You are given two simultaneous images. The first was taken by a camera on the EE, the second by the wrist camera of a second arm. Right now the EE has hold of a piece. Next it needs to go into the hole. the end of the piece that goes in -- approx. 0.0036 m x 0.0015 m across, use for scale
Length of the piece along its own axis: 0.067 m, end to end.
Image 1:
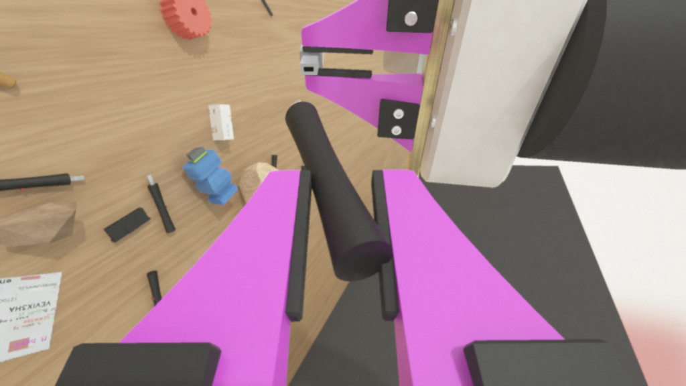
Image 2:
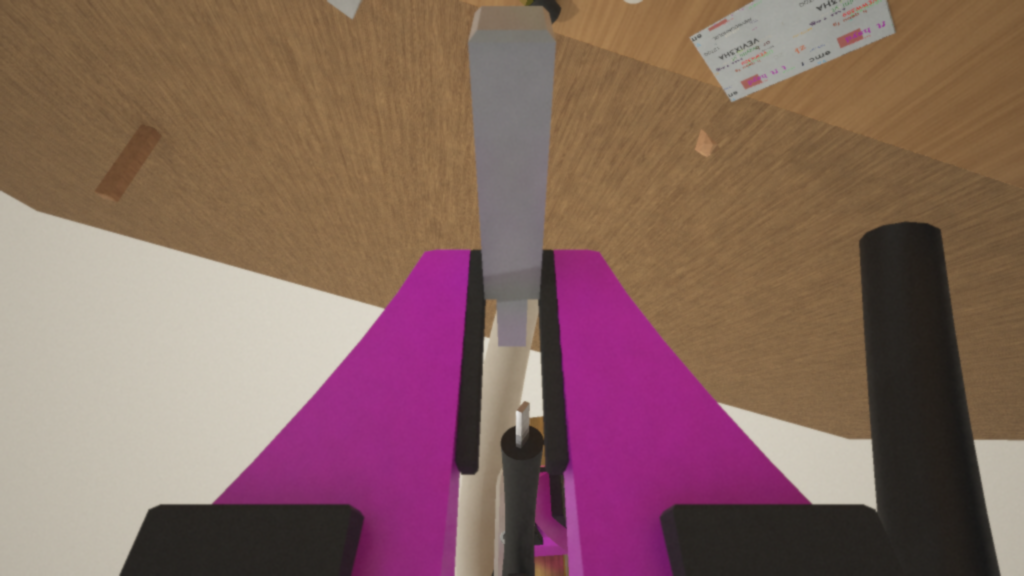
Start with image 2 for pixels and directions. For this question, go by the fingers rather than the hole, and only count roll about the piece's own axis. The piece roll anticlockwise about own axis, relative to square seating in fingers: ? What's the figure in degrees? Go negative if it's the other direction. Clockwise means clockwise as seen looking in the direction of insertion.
30

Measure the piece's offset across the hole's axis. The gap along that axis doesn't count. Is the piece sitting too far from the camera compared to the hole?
Yes

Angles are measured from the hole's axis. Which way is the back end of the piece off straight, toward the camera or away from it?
Toward the camera, by 16°.

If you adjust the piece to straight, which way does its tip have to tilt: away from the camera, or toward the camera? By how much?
Toward the camera, 16 degrees

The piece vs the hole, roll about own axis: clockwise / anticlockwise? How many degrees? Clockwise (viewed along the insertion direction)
anticlockwise, 30°
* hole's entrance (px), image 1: x=308, y=69
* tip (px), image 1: x=295, y=103
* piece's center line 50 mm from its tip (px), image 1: x=336, y=197
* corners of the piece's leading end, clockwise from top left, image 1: x=290, y=105, x=299, y=98, x=301, y=102, x=292, y=108
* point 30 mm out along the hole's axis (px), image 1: x=300, y=99
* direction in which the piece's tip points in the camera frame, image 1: [-0.28, -0.61, 0.74]
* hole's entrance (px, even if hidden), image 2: x=512, y=330
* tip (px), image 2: x=523, y=406
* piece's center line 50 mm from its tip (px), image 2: x=519, y=544
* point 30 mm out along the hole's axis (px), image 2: x=512, y=419
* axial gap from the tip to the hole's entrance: 28 mm
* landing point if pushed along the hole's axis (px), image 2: x=526, y=320
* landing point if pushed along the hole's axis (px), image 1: x=304, y=75
